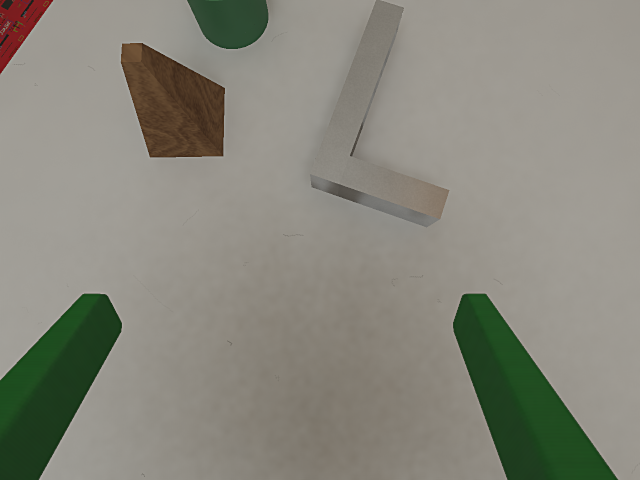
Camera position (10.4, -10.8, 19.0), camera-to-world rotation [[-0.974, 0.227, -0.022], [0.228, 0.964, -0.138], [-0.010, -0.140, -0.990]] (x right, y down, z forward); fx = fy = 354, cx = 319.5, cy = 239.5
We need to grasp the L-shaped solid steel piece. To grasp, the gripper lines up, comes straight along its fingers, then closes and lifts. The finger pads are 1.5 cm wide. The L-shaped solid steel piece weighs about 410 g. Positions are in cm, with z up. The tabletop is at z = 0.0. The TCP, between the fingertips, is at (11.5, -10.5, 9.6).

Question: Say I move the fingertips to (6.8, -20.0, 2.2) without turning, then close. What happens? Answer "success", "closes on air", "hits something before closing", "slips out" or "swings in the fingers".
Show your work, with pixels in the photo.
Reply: Open fingertips: (262, 96) and (440, 95)
Their height above the table: 2.2 cm
Way in: clear.
The fingers overlap it by 0.8 cm from their tips.
Width at the pads: 1.9 cm
Once gripped, the pads press on it about 25° from head-on.
Weight: about 410 g
Center of mass: (367, 130)
That's more twist than the pads can resist.
Answer: swings in the fingers

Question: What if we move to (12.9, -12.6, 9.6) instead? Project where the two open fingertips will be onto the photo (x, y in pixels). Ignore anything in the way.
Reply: (53, 246) and (385, 246)

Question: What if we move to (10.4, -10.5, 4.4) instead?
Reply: (215, 296) and (435, 296)

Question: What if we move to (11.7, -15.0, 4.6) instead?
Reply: (164, 199) and (378, 199)

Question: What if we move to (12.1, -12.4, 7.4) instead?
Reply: (126, 253) and (399, 252)

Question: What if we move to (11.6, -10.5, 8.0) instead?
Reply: (143, 307) and (437, 307)

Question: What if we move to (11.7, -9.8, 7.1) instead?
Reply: (155, 328) and (429, 328)

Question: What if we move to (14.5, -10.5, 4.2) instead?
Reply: (121, 319) and (339, 319)
